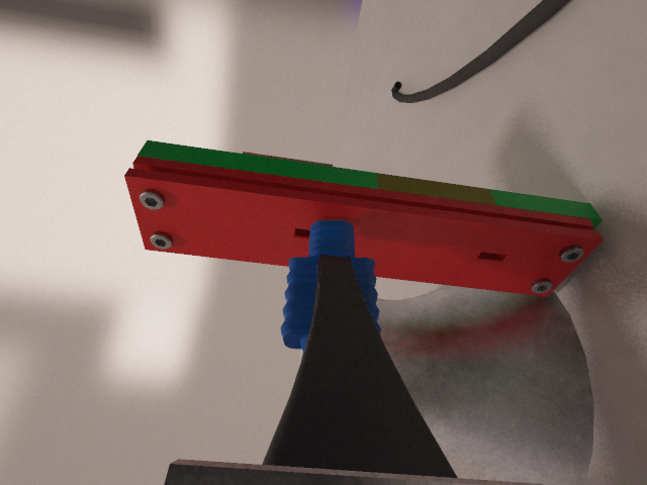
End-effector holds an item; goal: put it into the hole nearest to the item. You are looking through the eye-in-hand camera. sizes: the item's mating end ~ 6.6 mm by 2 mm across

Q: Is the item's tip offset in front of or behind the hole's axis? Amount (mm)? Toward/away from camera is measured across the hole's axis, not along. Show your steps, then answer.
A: Tip at (332,220), hole at (309,234)
Gap along the axis ≈ 0.5 mm
Pushed straight in, it lands at (332,219)
Its miss has a component of 16.2 px toward the viewer
Scale that way ≈ 2.87 px/mm
Offset = 16.2 / 2.87 = 5.6 mm
Answer: In front, 5.6 mm

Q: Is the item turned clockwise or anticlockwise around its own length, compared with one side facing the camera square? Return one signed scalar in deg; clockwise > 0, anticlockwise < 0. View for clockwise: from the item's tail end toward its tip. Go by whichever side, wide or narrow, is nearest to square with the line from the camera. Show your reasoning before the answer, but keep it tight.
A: Across its tip, its midline runs from (318,220) to (345,220)
Square to the camera, that would run from (318,220) to (345,220)
So it's rolled about 0°
Answer: 0

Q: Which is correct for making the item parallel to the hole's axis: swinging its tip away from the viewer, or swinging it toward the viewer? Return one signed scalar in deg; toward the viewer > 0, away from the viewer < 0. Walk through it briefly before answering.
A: Tip at (332,220)
10 mm back along its center line: (331,250)
If it were straight, that would be at (331,250)
The difference has a component of 0.0 px toward the viewer
At about 2.99 px/mm, that's 0.0 / 2.99 = 0.0 mm
Its tail end leans asin(0.0 / 10) = 0° that way
Answer: 0

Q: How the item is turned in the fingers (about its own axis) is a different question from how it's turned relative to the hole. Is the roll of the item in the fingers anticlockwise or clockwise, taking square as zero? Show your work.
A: Across its tip, its midline runs from (318,220) to (345,220)
Square in the fingers, that would run from (318,219) to (345,222)
So it's rolled about 9° anticlockwise
Answer: Anticlockwise

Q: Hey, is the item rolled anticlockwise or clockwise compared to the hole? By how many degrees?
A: Anticlockwise, 9°

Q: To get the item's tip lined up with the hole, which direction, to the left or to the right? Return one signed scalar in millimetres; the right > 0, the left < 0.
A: -5.5

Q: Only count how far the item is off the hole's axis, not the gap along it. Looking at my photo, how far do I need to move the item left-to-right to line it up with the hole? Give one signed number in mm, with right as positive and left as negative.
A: -5.5 mm

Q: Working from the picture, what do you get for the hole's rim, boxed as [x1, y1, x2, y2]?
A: [295, 229, 323, 239]

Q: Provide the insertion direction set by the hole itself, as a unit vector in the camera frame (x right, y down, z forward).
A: [0.03, -0.72, 0.70]

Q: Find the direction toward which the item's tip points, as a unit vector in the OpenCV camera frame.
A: [0.03, -0.72, 0.70]
